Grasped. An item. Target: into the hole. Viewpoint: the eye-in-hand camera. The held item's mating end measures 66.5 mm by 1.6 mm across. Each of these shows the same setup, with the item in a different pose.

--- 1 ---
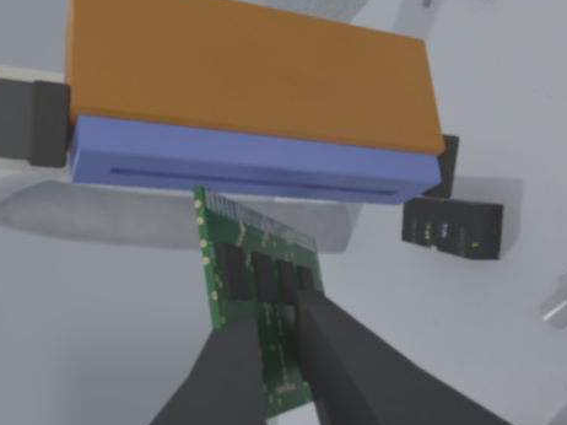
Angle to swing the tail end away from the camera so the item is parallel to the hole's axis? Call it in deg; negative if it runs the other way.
-2.9
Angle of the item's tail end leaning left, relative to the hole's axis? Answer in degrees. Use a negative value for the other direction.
-4.7
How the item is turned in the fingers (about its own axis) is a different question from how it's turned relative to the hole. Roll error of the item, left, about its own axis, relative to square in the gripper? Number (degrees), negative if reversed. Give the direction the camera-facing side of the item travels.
24.1
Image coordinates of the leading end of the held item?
(267, 218)

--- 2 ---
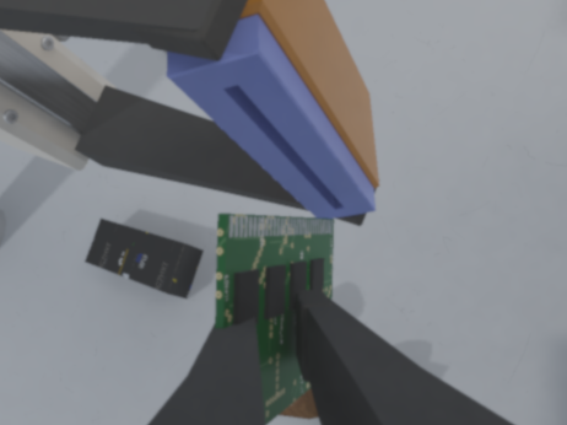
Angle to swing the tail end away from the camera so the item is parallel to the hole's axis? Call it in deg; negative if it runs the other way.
-19.0
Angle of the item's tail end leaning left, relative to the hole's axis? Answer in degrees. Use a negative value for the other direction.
4.5
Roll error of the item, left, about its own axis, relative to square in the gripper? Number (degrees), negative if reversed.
24.2
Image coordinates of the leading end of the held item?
(290, 216)

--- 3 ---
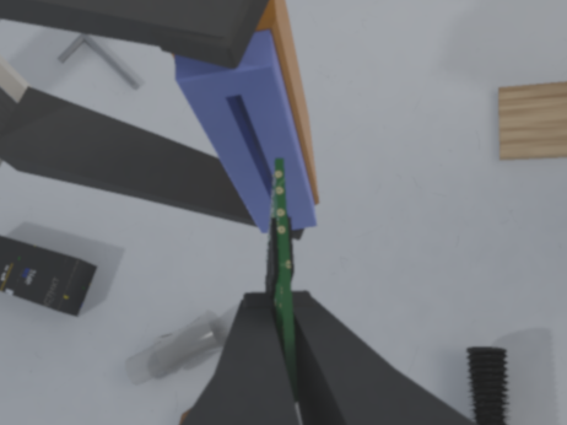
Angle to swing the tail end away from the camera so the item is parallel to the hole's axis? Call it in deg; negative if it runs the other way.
-1.6
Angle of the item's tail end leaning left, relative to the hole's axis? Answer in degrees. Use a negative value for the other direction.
2.2
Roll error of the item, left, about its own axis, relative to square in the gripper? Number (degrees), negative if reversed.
0.0
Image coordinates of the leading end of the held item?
(272, 219)

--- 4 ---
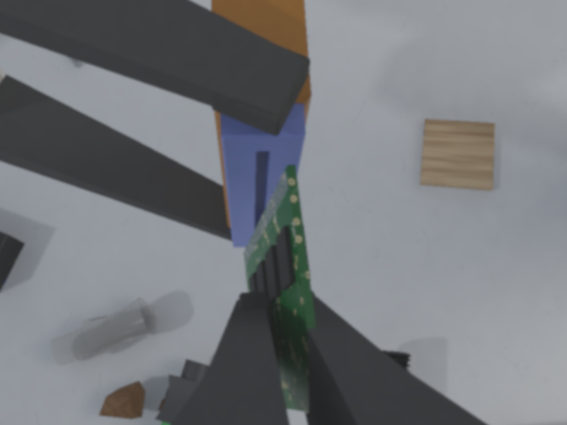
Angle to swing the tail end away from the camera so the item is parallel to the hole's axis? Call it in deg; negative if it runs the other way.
-2.6
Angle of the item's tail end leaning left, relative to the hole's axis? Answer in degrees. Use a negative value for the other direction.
-3.6
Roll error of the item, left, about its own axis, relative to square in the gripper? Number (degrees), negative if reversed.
-7.1
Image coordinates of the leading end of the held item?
(263, 218)

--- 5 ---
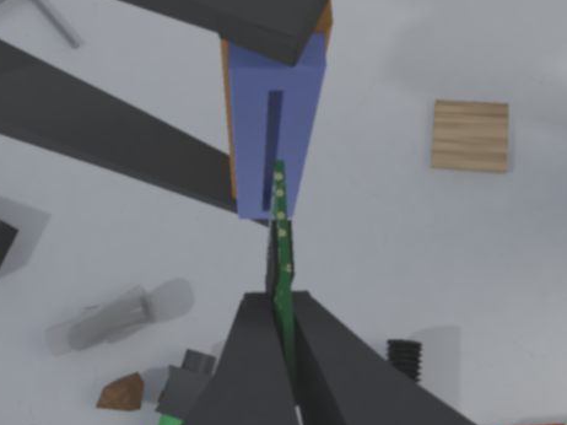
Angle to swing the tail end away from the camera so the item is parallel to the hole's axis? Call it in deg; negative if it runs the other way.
0.0
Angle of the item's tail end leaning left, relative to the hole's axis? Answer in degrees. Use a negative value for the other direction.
0.0
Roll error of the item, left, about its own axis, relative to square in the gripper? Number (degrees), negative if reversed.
0.0
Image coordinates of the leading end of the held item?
(272, 218)

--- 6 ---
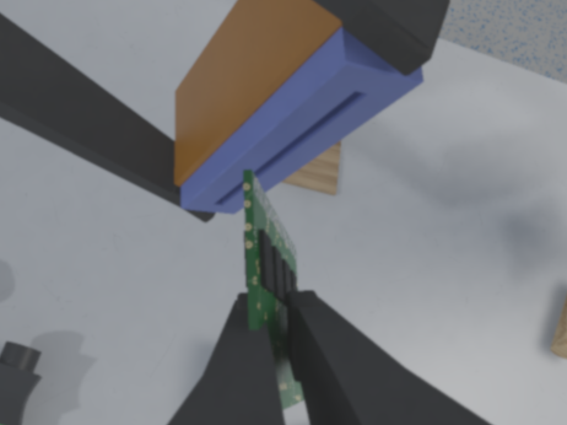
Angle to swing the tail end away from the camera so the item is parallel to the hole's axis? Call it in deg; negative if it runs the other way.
-1.7
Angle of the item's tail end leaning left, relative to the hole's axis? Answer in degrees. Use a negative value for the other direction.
-0.1
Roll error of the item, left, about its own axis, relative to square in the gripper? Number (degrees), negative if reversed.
11.0
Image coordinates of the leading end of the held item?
(275, 217)
